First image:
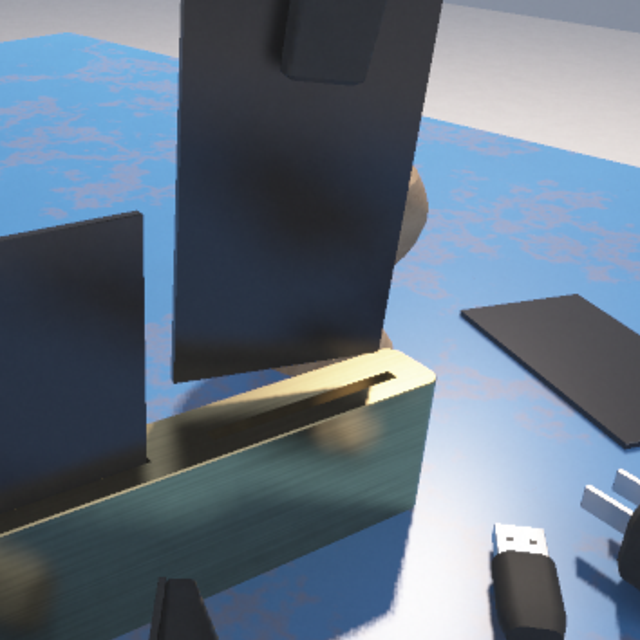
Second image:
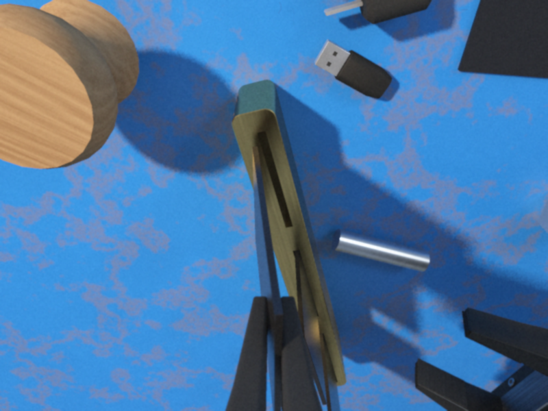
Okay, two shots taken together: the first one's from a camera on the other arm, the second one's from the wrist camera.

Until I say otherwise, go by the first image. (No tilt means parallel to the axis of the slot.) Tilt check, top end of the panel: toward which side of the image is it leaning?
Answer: Right
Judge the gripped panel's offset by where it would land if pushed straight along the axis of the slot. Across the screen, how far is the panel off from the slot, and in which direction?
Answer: 8 mm to the left
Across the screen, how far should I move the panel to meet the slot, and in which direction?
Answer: 8 mm to the right
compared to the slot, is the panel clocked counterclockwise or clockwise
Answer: clockwise
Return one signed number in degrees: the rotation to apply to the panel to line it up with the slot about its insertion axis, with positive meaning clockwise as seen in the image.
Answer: -14
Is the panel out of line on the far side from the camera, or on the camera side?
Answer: On the far side from the camera, 7 mm.
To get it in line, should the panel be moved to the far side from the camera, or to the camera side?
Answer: To the camera side, 7 mm.
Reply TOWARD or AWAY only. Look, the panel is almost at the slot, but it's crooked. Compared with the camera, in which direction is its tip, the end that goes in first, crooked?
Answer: AWAY
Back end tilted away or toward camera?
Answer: toward
